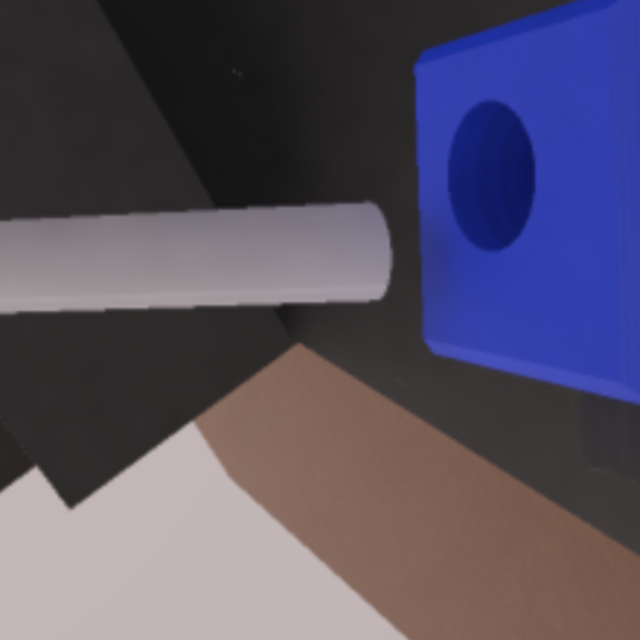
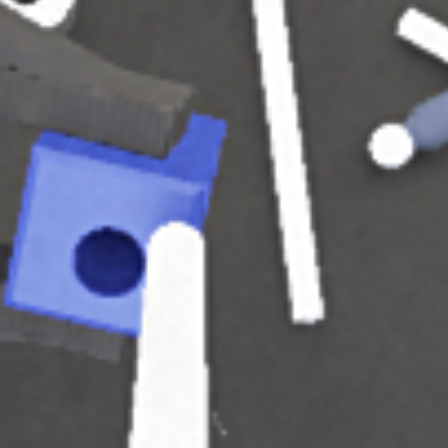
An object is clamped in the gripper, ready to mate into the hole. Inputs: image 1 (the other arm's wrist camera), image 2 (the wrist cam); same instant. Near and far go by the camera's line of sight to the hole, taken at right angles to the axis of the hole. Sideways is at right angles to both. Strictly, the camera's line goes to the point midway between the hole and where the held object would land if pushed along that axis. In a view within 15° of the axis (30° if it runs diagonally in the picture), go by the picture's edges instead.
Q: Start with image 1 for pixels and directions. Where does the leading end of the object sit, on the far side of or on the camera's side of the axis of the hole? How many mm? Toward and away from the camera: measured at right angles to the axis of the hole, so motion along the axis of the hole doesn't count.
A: 10 mm to the far side
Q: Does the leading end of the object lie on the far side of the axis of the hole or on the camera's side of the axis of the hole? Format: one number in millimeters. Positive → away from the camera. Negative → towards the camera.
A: +10
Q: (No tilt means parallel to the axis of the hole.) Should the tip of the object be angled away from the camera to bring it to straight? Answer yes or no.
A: yes
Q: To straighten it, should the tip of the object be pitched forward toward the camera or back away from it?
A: The tip should be pitched back away from the camera.
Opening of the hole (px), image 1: (488,176)
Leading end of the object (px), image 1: (371,251)
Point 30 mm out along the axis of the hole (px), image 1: (75,192)
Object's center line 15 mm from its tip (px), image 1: (184,259)
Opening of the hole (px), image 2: (109,262)
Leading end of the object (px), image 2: (176,250)
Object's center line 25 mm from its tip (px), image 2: (174,307)
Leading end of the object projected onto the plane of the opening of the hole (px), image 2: (179,242)
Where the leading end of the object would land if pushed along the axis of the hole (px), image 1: (424,249)
